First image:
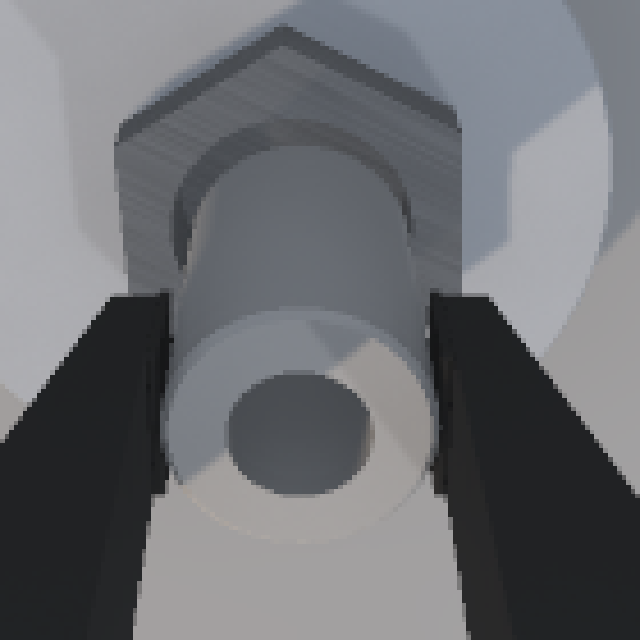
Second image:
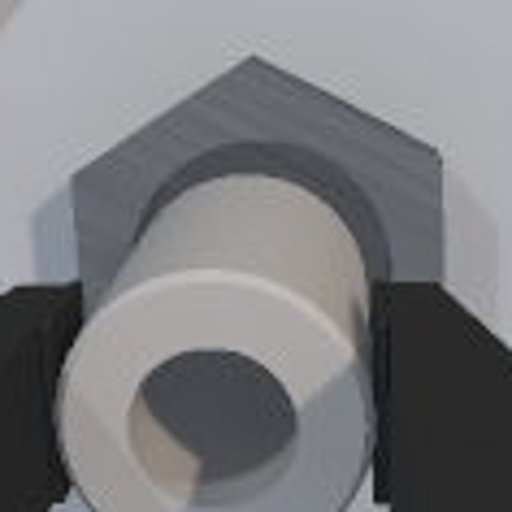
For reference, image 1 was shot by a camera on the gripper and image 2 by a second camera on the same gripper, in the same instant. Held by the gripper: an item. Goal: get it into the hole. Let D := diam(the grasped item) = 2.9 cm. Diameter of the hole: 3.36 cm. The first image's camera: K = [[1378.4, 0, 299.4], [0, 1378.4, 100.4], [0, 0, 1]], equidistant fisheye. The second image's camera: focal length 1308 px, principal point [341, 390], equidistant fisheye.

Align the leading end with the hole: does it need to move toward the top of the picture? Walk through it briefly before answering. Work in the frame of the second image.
Leading end at [248, 291], hole at [260, 271]
Gap along the axis ≈ 6.8 mm
Pushed straight in, it lands at [251, 279]
Its miss has a component of 8.6 px toward the bottom of the picture
Scale that way ≈ 7.68 px/mm
Offset = 8.6 / 7.68 = 1.1 mm
=> Yes
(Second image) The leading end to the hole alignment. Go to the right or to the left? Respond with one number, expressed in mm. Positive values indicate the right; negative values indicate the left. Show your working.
Leading end at [248, 291], hole at [260, 271]
Gap along the axis ≈ 6.8 mm
Pushed straight in, it lands at [251, 279]
Its miss has a component of 8.5 px to the left
Scale that way ≈ 7.83 px/mm
Offset = 8.5 / 7.83 = 1.1 mm
=> +1.1
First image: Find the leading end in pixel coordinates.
[299, 247]
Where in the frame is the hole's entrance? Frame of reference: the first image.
[291, 231]
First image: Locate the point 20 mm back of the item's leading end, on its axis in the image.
[299, 316]
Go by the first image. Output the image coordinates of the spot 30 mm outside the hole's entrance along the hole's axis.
[291, 345]
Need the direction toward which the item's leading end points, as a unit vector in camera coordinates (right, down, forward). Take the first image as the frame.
[0.00, -0.32, 0.95]
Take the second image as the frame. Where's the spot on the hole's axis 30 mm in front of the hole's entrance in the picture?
[242, 327]
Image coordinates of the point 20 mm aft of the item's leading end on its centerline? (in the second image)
[235, 339]
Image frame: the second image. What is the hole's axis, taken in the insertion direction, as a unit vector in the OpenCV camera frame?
[0.00, -0.29, 0.96]
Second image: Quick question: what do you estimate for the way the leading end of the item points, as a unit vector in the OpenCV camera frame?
[0.00, -0.34, 0.94]
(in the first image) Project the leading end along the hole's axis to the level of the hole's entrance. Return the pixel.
[299, 224]
